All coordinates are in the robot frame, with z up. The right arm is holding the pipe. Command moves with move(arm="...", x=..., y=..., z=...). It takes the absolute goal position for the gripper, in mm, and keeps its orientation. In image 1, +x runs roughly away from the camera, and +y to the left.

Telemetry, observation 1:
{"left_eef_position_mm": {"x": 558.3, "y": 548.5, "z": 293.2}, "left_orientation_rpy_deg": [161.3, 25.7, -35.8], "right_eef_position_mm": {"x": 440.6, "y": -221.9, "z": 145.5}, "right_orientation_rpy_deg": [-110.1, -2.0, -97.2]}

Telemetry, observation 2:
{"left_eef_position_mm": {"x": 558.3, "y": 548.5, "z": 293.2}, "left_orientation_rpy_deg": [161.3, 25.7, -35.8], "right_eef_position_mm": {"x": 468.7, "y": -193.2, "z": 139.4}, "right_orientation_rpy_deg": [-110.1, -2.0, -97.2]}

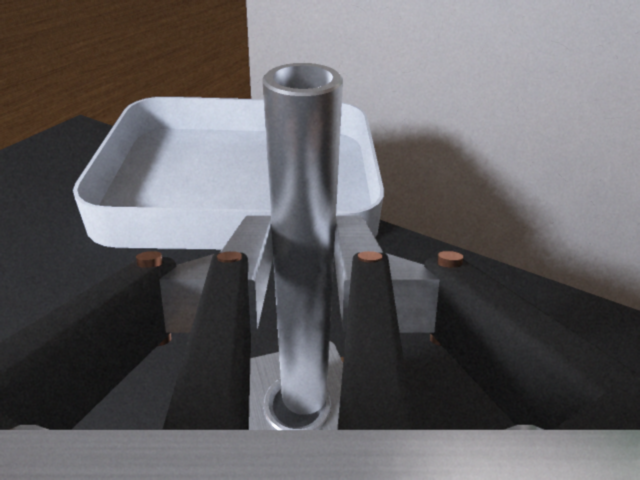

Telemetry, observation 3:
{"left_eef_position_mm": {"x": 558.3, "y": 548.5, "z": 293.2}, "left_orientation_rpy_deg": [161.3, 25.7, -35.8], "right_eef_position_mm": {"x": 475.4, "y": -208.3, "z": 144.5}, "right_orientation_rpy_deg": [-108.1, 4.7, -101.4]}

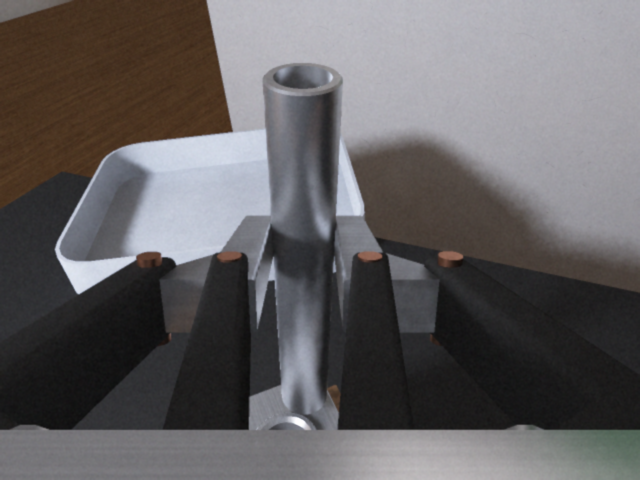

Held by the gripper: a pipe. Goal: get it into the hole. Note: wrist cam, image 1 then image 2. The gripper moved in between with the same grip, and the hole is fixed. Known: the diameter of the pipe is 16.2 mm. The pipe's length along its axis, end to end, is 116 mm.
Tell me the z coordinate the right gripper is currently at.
144.5
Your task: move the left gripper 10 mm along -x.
move(arm="left", x=548.3, y=548.5, z=293.2)
